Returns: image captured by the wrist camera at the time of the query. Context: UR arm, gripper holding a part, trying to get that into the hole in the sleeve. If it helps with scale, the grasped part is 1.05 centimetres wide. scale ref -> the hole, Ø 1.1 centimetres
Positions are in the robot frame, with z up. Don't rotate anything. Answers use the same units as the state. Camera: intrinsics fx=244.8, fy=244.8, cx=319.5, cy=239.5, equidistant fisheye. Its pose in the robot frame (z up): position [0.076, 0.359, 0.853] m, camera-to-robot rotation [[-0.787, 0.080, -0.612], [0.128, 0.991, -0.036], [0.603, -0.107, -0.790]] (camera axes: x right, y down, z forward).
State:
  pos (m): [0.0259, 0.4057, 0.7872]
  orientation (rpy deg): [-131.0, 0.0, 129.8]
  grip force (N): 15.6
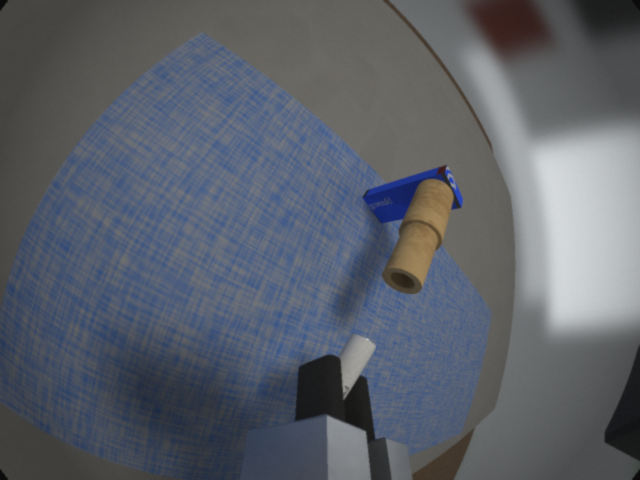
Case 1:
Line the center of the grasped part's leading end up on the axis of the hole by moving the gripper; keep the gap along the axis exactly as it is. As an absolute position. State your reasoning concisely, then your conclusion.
Now at [0.0259, 0.4057, 0.7872]
Move by [-0.0013, 0.0015, 0.0026]
x: 0.0259 - 0.0013 = 0.0246
y: 0.4057 + 0.0015 = 0.4072
z: 0.7872 + 0.0026 = 0.7898
Answer: [0.0246, 0.4072, 0.7898]

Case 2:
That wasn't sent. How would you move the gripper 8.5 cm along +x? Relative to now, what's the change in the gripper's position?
[0.0850, 0.0000, 0.0000]

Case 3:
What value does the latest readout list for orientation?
[-131.0, 0.0, 129.8]
